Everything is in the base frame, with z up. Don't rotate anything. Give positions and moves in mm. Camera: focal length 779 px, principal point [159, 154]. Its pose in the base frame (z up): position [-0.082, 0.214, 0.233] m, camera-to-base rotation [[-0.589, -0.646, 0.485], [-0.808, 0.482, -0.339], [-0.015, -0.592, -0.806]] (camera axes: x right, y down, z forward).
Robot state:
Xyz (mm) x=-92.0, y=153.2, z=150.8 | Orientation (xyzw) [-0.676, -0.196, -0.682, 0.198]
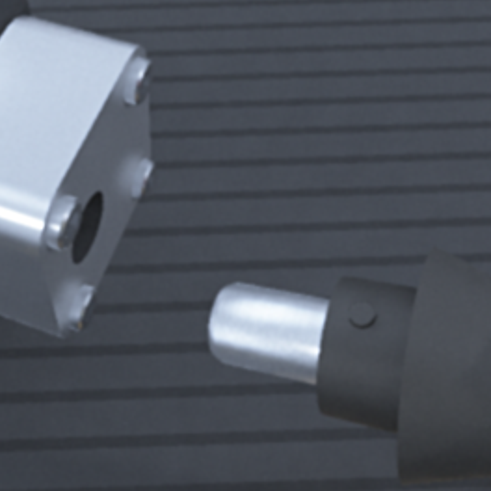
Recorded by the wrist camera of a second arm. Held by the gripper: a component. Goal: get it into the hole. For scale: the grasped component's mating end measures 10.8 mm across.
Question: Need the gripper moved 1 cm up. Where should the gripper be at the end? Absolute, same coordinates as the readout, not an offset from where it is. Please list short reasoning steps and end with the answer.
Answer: Now at x=-92.0, y=153.2, z=150.8
Move by x=0.0, y=0.0, z=10.0
x: -92.0 + 0.0 = -92.0
y: 153.2 + 0.0 = 153.2
z: 150.8 + 10.0 = 160.8
Answer: x=-92.0, y=153.2, z=160.8
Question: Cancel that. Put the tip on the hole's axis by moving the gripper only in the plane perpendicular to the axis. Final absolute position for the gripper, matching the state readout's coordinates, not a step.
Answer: x=-88.7, y=148.1, z=152.8
